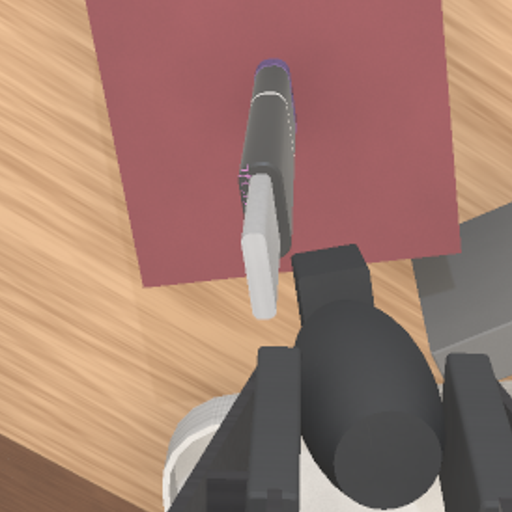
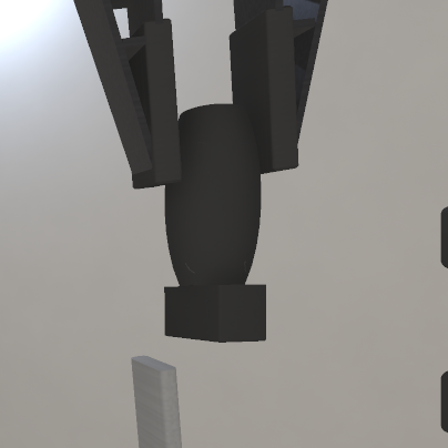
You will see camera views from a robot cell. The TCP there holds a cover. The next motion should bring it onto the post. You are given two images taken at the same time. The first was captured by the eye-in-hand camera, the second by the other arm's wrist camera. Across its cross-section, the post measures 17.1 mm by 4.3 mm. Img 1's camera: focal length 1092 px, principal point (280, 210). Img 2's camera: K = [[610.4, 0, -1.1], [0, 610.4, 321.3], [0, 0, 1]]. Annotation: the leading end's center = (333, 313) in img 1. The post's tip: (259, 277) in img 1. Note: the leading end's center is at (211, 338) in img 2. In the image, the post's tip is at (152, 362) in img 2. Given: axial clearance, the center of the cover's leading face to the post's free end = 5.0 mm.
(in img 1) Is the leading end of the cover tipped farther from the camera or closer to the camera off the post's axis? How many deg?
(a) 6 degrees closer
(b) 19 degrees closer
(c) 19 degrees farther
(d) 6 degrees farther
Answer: d

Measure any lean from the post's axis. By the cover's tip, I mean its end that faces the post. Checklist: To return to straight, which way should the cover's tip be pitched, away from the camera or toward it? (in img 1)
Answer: The tip should be pitched 6° toward the camera.

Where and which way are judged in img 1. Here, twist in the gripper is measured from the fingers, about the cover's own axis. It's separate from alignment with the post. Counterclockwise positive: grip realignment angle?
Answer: -10°

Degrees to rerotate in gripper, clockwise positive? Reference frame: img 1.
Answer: +10°

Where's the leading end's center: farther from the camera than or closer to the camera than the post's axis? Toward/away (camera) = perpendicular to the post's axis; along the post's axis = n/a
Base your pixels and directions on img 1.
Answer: farther

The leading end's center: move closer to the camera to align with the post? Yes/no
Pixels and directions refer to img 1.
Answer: yes

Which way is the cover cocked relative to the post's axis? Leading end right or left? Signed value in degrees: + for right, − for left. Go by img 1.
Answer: -6
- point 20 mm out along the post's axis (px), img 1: (253, 331)
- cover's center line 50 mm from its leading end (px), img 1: (385, 453)
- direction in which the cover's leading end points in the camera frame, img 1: [-0.09, -0.28, 0.96]
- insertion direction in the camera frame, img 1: [0.02, -0.38, 0.93]
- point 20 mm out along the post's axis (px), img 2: (145, 280)
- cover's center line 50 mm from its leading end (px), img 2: (211, 121)
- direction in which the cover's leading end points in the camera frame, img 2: [0.01, 1.00, 0.04]
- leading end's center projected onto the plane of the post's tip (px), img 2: (213, 359)
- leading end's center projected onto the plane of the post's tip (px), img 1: (332, 300)
